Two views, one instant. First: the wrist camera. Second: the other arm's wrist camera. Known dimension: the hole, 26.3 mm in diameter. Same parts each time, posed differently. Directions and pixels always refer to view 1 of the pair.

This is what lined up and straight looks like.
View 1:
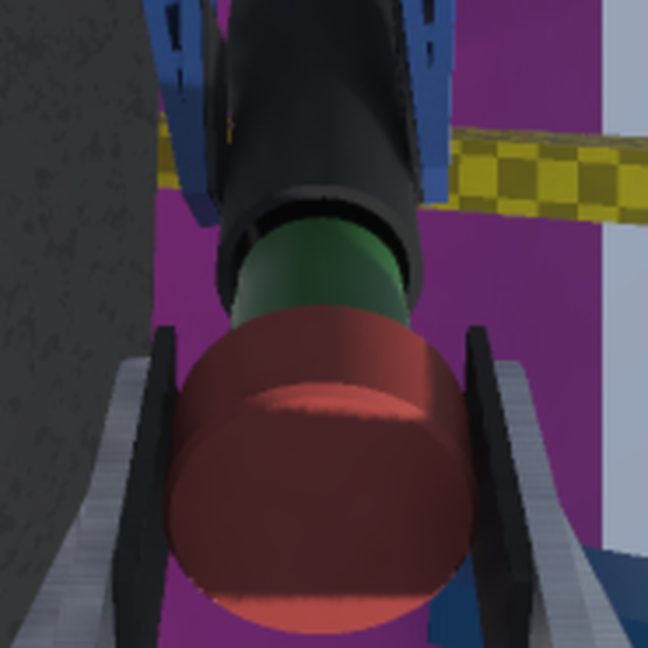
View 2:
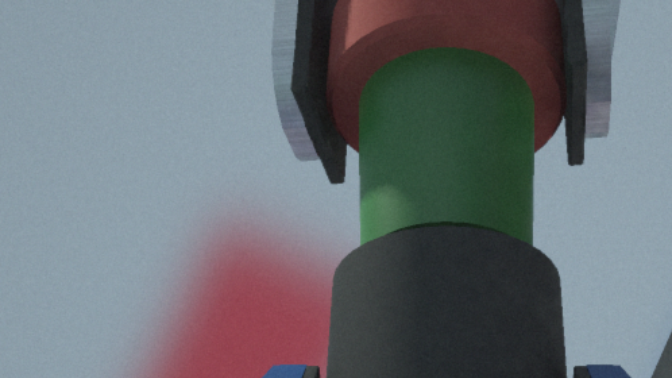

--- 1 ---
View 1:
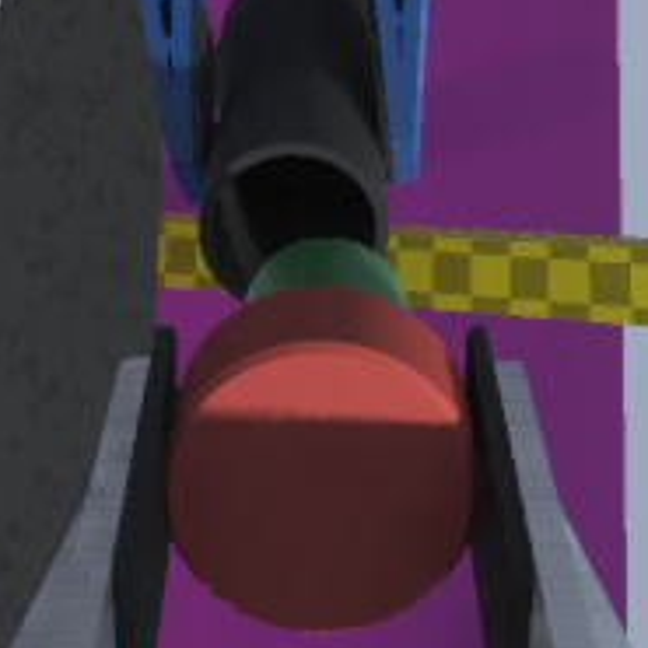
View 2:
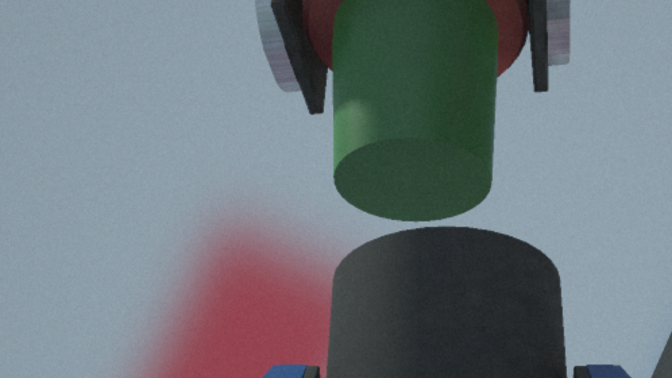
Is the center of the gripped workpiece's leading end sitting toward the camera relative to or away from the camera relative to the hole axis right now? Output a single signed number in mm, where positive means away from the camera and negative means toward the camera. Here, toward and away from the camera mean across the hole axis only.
2

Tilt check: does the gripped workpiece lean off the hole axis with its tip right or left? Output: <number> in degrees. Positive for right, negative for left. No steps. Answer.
1

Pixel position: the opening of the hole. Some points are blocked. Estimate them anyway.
(293, 231)

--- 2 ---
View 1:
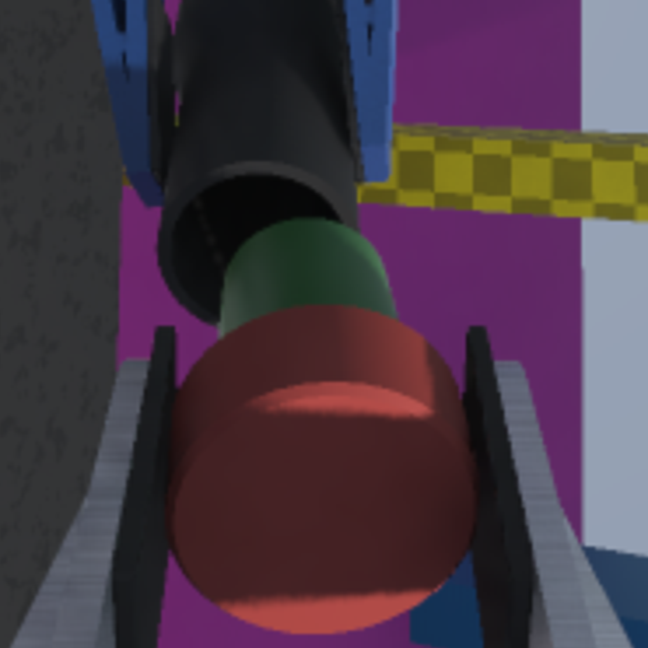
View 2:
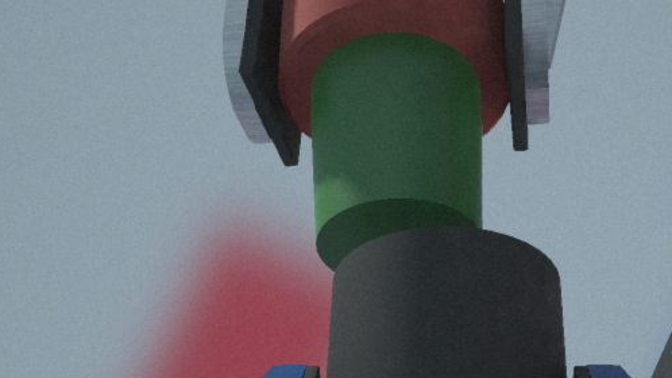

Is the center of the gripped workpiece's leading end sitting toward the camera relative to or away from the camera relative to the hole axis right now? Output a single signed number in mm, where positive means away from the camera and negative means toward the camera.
1

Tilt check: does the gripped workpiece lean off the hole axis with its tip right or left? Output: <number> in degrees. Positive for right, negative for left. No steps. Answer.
-3

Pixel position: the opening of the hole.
(259, 250)

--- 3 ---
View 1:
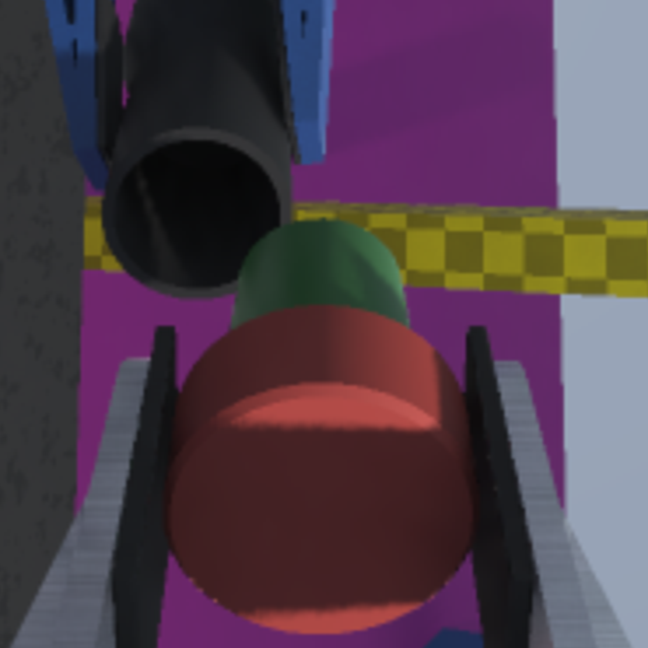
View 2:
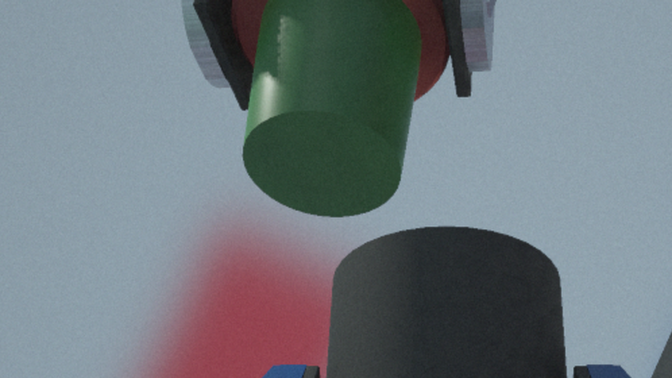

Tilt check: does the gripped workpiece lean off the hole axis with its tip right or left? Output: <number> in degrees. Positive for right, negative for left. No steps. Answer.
2

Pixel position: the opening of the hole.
(197, 215)

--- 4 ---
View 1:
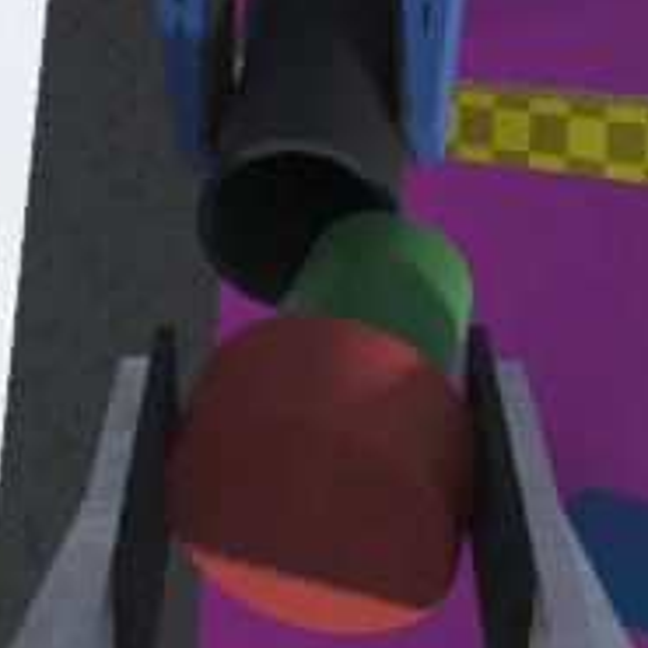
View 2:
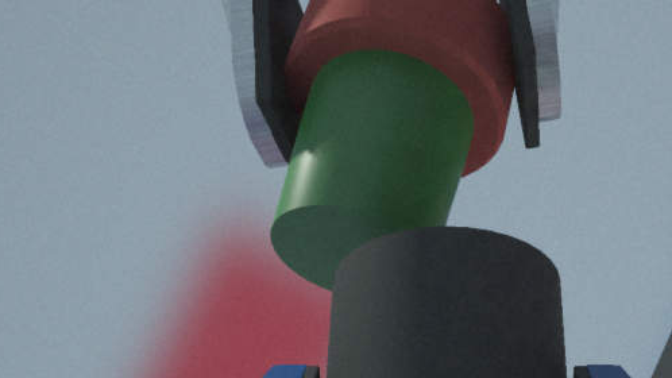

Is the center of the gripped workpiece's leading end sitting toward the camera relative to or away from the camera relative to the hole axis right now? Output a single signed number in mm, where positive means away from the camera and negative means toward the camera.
1

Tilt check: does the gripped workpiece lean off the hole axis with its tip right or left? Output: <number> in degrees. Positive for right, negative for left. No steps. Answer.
10

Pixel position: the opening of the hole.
(297, 228)
